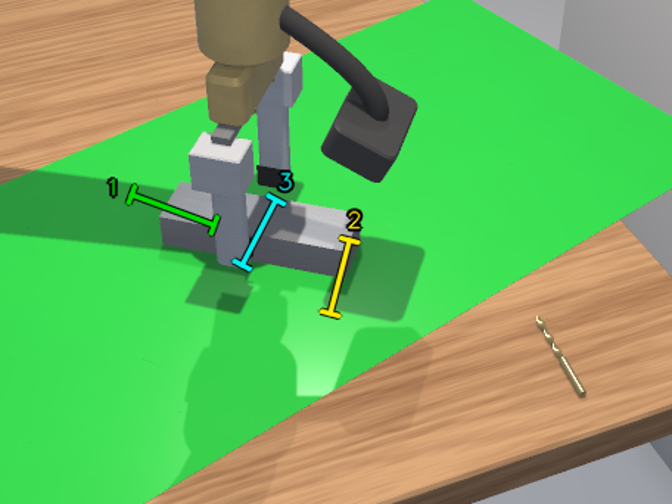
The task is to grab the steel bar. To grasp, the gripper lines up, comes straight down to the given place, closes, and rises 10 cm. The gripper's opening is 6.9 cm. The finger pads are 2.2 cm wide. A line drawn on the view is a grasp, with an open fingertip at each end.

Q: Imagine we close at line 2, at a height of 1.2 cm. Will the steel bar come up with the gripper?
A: No.
